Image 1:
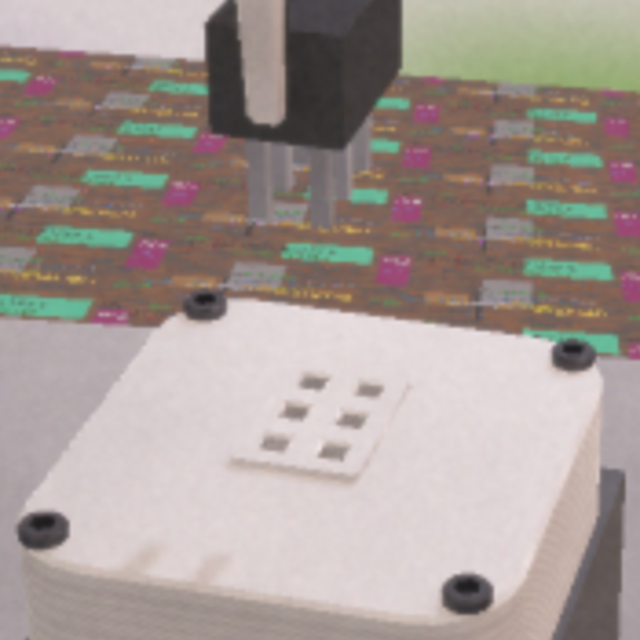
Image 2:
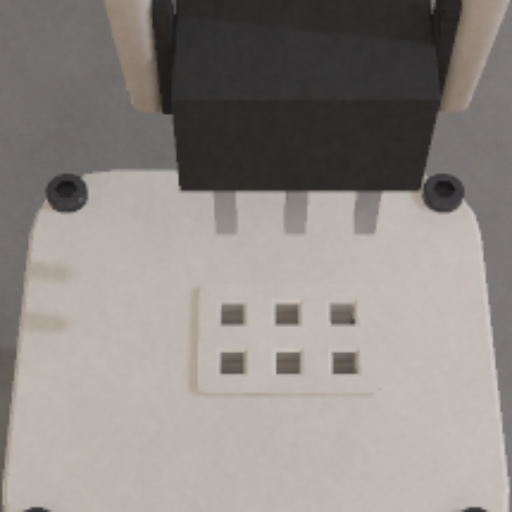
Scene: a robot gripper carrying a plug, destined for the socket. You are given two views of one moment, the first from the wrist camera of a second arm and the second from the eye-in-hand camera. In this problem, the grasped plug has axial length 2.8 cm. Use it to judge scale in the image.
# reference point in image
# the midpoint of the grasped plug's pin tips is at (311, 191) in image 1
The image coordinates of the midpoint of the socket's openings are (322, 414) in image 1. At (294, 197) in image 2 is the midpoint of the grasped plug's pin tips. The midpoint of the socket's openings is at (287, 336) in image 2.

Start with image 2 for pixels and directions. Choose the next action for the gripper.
It's lined up and straight, so guide it straight in.
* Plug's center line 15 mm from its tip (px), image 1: (308, 85)
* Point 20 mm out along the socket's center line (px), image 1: (318, 286)
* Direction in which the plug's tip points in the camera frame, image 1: [-0.04, 0.87, 0.50]
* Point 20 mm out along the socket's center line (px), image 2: (292, 263)
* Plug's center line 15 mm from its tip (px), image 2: (299, 114)
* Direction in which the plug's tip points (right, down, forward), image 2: [0.00, 0.46, 0.89]
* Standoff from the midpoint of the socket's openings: 34 mm
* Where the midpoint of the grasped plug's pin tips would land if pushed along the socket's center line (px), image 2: (286, 334)
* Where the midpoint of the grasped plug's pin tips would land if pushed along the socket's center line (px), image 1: (319, 414)
